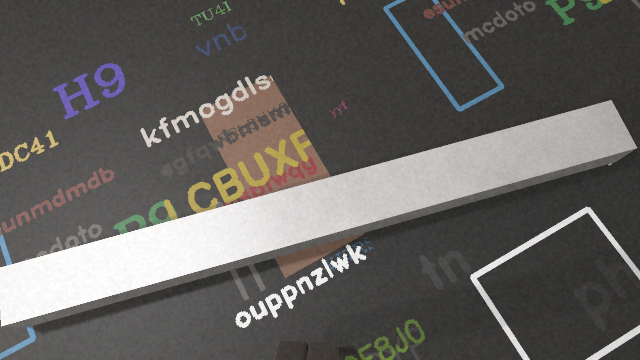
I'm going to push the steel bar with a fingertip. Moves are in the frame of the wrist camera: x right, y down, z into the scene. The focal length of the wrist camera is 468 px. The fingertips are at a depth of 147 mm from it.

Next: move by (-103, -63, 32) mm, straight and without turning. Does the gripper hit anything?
Yes.
